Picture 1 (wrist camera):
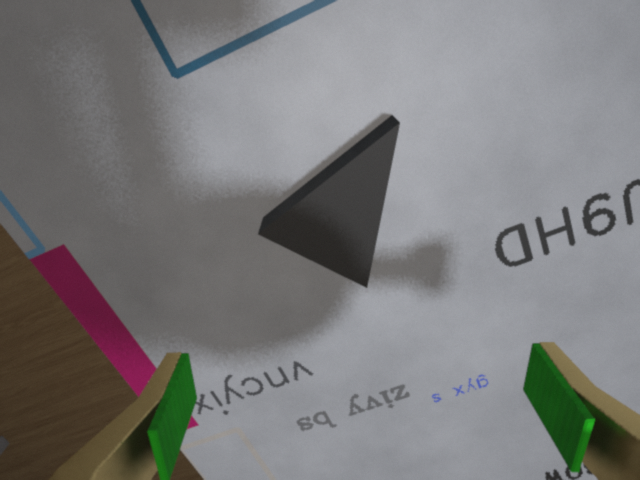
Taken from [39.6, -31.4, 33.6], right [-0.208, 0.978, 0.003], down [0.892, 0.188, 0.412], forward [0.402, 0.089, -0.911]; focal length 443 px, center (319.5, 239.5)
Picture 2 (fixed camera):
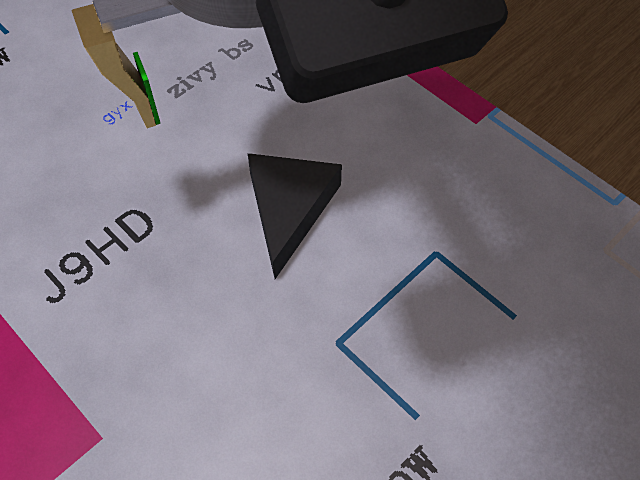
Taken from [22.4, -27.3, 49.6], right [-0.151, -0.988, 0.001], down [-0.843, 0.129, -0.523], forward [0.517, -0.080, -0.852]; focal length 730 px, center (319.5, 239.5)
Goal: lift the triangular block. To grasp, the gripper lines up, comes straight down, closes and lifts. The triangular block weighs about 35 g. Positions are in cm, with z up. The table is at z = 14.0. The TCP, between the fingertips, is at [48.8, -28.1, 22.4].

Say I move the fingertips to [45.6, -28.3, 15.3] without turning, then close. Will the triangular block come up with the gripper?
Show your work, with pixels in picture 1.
Open fingertips: [239, 206] and [483, 199]
Their height above the table: 1.3 cm
Way in: clear.
The fingers overlap it by 0.8 cm from their tips.
Width at the pads: 3.8 cm
Once gripped, the pads press on it about 20° from head-on.
Weight: about 35 g
Center of mass: [339, 211], 0.6 cm horizontally from the middle of where it's gripped
The pads can hold that.
Answer: Yes

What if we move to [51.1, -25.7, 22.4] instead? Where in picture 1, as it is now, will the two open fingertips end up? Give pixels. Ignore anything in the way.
[258, 436] and [567, 428]

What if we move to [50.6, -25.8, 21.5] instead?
[261, 407] and [558, 399]

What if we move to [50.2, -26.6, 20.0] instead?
[245, 365] and [523, 358]

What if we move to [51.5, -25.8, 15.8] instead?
[270, 331] and [491, 325]

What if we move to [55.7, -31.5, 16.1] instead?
[146, 384] and [357, 378]

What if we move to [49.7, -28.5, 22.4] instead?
[179, 394] and [505, 385]

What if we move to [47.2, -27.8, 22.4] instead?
[209, 337] and [560, 327]

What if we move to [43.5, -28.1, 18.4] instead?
[236, 184] and [537, 174]
